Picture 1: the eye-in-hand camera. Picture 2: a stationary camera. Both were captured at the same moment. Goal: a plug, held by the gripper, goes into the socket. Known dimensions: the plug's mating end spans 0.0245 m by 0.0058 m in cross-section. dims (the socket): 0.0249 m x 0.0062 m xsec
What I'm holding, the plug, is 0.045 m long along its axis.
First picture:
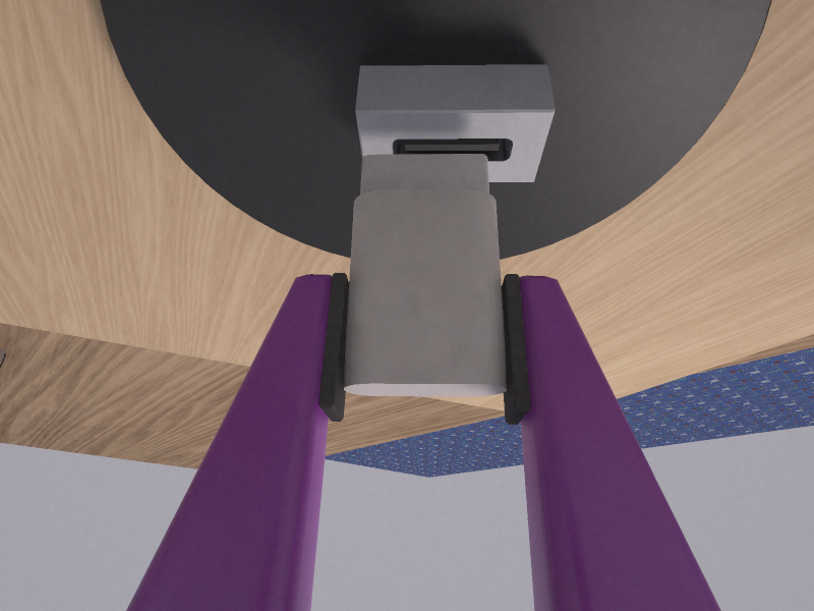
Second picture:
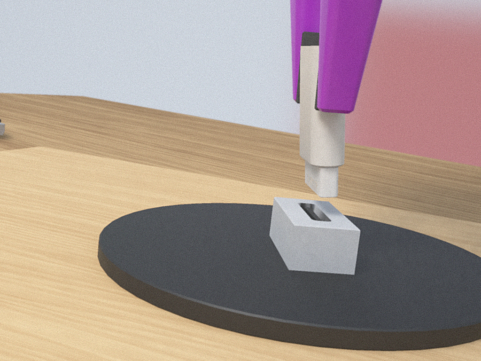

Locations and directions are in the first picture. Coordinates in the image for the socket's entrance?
[451, 150]
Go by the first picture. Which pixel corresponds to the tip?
[424, 163]
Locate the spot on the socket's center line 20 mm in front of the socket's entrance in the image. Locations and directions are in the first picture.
[453, 227]
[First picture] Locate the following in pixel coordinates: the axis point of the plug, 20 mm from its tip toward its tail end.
[424, 252]
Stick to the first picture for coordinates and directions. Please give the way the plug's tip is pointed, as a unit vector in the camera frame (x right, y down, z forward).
[0.01, -0.93, 0.35]
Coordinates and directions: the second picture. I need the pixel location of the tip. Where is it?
[320, 189]
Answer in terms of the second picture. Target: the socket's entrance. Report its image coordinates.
[313, 211]
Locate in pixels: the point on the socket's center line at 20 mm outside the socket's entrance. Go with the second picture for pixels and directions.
[321, 148]
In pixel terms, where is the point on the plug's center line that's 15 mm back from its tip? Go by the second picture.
[321, 143]
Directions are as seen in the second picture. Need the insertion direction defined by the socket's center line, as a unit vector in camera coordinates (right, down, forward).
[-0.11, 0.98, 0.17]
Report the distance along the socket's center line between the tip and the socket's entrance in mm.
6.3 mm
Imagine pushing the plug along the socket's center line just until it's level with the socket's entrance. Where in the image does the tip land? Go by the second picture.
[318, 208]
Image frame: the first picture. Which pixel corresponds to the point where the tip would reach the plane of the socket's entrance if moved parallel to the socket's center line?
[424, 140]
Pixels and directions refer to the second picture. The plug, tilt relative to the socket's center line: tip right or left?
Right
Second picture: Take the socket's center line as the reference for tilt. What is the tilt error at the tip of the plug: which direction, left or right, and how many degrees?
Right, 7°
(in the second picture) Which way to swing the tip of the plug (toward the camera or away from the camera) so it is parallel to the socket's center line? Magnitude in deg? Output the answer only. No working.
2 degrees toward
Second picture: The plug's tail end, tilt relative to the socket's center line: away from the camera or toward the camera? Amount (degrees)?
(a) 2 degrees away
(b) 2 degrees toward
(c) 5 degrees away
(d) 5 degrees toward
b
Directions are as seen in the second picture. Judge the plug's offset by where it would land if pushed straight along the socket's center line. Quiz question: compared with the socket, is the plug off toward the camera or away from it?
Away from it
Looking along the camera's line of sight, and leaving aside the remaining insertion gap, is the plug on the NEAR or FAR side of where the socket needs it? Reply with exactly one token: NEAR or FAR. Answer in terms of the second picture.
FAR
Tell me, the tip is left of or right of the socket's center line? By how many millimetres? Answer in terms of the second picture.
1.3 mm right
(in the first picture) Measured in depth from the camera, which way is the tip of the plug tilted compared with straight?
Toward the camera
